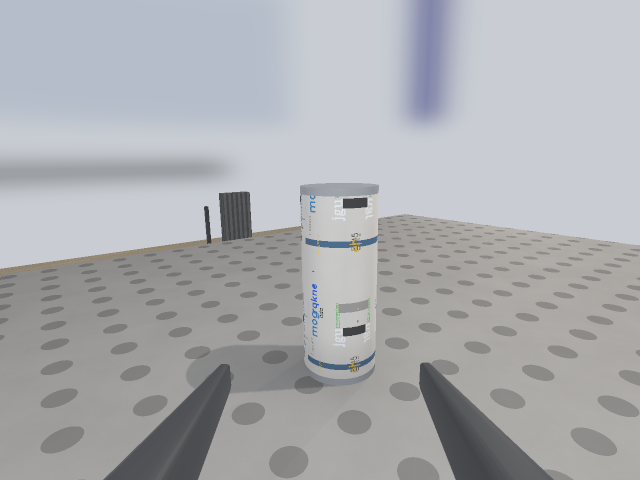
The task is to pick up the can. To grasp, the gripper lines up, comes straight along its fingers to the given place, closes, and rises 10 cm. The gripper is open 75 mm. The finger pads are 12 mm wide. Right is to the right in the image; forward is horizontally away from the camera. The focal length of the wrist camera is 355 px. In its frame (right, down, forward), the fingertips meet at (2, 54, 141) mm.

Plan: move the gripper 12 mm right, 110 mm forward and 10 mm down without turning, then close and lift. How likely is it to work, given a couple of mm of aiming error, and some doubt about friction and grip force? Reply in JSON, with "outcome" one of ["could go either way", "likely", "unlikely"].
{"outcome": "likely"}

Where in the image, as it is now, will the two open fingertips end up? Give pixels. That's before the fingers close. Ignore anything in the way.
(287, 295) and (393, 294)

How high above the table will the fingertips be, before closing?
57 mm

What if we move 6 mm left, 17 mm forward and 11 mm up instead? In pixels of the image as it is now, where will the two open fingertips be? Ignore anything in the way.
(225, 329) and (397, 327)

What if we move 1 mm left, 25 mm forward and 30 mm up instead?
(237, 282) and (404, 280)

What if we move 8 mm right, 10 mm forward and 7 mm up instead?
(255, 347) and (433, 345)

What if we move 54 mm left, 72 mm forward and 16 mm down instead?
(172, 330) and (296, 329)

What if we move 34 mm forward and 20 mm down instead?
(249, 372) and (399, 371)

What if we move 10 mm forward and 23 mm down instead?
(239, 408) and (411, 407)

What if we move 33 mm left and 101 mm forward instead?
(218, 288) and (329, 287)
